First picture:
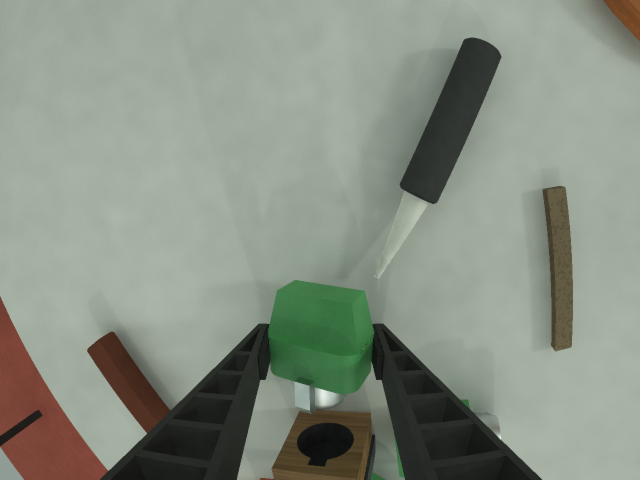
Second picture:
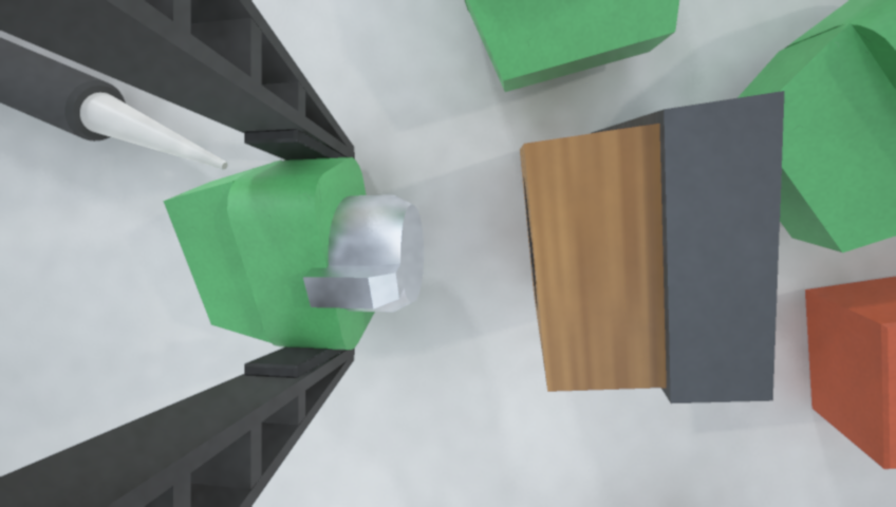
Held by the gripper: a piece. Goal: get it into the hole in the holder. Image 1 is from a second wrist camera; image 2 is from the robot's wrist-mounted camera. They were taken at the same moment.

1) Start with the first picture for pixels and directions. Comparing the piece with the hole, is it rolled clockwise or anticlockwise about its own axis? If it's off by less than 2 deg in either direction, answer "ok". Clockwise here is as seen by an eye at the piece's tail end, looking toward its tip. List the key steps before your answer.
Across its tip, its midline runs from [299, 388] to [343, 400]
Matched to the hole, that would run from [297, 391] to [344, 397]
So it's rolled about 12° clockwise
Answer: clockwise
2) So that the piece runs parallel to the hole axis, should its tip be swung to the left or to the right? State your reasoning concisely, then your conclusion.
Tip at [320, 394]
30 mm back along its center line: [320, 335]
If it were straight, that would be at [313, 334]
The difference has a component of 7.1 px to the right
At about 2.48 px/mm, that's 7.1 / 2.48 = 2.9 mm
Its tail end leans asin(2.9 / 30) = 6° that way, so its tip points to the left
Answer: right
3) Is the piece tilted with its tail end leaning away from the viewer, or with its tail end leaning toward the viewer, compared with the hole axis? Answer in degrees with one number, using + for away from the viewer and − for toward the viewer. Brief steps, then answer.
If it were straight, the piece would be seen about 55° from end-on
It's seen about 53° from end-on
Its tail end leans 55 - 53 = 2° toward the viewer, so its tip points away from the viewer
Answer: -2
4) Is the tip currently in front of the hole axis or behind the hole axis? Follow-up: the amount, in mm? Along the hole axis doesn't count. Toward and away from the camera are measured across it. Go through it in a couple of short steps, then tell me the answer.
The first picture: tip at [320, 394], hole at [325, 440]
The second picture: tip at [413, 253], hole at [530, 243]
Let g be the gap along the axis, d the offset away from the first picture's camera, and s the offset to the right in the first picture
s ≈ 0.7 mm
In the first picture it looks 20.6 mm out along the axis: 0.74 g + 0.67 d = 20.6
In the second picture it looks 24.9 mm out along the axis: 1.0 g + 0.02 d = 24.9
Solving: g = 24.8 mm, d = 3.3 mm
Answer: behind, 3.3 mm
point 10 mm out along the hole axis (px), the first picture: [323, 424]
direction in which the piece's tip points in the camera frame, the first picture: [0.00, 0.98, 0.22]
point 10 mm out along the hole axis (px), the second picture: [480, 248]
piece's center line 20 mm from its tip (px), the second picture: [327, 253]
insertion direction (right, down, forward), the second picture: [0.98, -0.10, -0.18]
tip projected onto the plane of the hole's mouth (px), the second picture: [529, 241]
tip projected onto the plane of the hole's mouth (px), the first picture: [326, 435]
